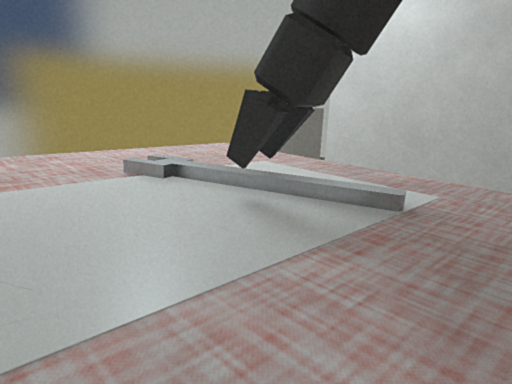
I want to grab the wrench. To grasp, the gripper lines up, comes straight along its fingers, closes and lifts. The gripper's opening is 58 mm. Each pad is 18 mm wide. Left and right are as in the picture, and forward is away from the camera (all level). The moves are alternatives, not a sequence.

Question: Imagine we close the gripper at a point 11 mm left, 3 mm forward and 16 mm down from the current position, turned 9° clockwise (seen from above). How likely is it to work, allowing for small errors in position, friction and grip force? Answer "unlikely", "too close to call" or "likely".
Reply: likely

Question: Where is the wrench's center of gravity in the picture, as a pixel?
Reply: (239, 177)

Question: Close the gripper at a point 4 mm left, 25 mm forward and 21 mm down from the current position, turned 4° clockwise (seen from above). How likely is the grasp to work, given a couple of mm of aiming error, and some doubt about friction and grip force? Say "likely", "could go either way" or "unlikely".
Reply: unlikely

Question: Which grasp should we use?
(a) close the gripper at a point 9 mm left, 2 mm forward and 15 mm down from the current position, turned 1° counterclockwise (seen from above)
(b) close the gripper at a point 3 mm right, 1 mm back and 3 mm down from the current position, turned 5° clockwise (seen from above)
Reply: (a)

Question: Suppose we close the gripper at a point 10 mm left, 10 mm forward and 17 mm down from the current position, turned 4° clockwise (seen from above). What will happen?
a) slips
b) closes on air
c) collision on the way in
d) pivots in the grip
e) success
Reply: e

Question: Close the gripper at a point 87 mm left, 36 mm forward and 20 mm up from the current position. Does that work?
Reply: No.

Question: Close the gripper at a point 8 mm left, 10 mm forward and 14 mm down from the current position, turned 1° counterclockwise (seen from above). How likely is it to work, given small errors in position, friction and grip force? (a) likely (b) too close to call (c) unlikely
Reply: a
